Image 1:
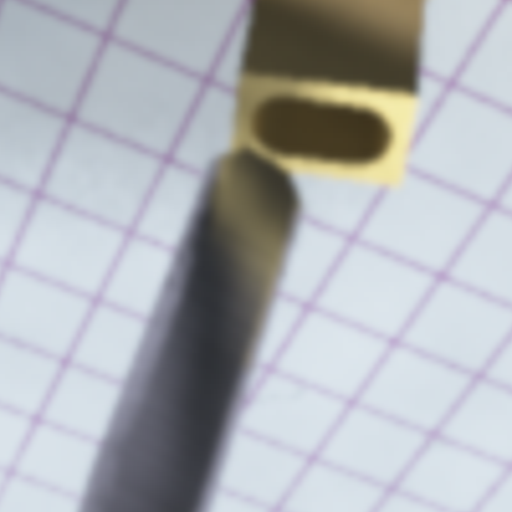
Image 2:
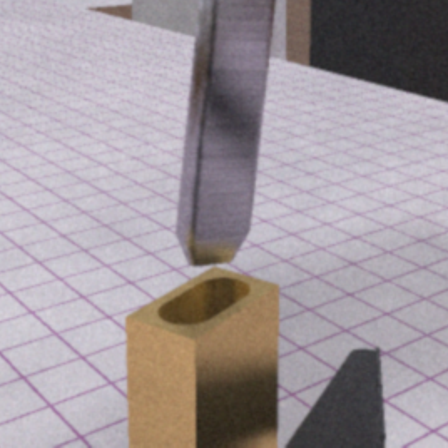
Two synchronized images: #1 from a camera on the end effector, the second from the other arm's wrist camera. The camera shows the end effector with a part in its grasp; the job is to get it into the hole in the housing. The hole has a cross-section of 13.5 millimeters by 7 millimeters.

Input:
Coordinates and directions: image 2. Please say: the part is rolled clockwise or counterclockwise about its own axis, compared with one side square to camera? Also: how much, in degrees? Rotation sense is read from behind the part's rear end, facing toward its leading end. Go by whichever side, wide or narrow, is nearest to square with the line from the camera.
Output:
Counterclockwise, 31.0°
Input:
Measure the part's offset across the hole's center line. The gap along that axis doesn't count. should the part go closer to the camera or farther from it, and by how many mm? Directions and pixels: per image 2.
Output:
closer to the camera, 5.7 mm
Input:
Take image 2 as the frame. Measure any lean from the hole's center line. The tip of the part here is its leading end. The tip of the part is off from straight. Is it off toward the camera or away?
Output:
toward
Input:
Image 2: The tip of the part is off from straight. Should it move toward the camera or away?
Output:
away
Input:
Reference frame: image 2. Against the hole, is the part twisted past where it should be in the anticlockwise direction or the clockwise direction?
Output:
clockwise
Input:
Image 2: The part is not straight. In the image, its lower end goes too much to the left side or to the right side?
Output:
left
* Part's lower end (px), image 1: (264, 166)
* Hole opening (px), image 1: (321, 131)
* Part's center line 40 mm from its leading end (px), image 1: (166, 445)
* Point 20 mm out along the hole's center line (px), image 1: (302, 271)
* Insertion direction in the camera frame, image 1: [0.12, -0.79, 0.60]
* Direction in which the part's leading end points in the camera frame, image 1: [0.22, -0.74, 0.64]
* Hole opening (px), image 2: (205, 300)
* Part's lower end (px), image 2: (210, 261)
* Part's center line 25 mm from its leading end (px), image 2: (231, 64)
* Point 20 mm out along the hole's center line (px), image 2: (204, 138)
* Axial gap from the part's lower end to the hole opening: 2.4 mm
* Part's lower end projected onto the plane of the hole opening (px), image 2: (210, 279)
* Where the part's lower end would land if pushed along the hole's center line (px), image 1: (266, 151)
